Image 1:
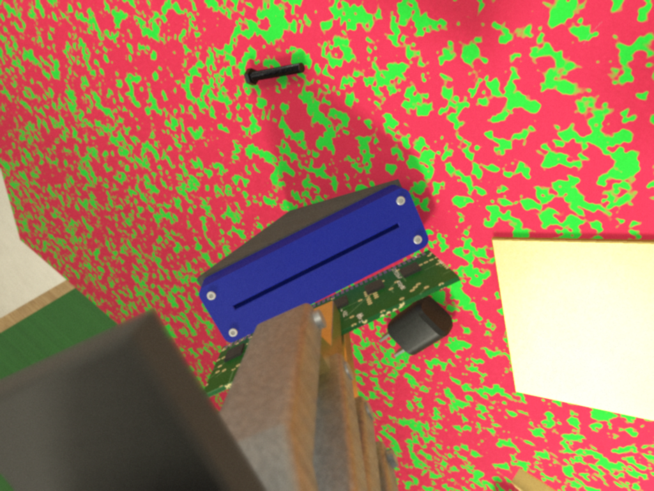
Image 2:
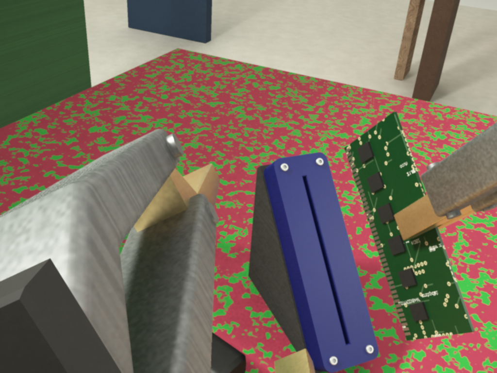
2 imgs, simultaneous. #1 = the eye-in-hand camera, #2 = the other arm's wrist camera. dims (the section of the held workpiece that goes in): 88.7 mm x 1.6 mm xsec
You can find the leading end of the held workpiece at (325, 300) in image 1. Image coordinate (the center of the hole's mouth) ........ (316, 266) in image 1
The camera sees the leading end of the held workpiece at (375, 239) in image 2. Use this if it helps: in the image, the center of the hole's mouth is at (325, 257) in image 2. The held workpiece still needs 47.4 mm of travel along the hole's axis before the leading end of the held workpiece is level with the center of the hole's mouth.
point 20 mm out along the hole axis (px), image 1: (321, 279)
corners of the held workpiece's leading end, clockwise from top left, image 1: (227, 344), (423, 252), (425, 255), (229, 347)
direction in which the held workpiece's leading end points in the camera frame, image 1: [-0.03, -0.20, 0.98]
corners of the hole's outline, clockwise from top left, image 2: (303, 179), (307, 178), (349, 340), (345, 341)
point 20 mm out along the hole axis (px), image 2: (344, 252)
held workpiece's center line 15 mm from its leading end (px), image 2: (395, 231)
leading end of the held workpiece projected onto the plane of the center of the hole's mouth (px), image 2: (326, 253)
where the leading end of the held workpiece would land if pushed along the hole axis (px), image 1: (312, 266)

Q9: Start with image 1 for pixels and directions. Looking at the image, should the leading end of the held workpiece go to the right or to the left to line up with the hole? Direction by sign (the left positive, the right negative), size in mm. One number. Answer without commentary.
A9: -2

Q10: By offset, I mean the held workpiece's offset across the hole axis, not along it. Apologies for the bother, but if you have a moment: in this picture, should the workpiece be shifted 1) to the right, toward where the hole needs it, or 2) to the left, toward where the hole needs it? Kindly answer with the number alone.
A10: 1

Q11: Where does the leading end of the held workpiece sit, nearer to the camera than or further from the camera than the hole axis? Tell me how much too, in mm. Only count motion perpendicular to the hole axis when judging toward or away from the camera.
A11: nearer, 1 mm

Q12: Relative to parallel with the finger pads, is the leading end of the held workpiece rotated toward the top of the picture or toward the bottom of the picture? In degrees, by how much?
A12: Hard to tell from this view: probably between 3° up and 28° down. I'd look again from closer, or from another side.

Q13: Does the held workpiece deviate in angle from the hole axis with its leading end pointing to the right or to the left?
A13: right

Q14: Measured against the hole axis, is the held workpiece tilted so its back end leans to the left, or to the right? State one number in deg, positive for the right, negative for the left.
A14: -5

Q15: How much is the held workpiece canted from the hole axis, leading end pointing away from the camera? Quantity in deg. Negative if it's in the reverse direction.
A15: +4

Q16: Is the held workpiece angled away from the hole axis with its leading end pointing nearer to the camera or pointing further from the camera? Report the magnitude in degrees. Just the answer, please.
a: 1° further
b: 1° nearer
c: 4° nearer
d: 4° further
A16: d
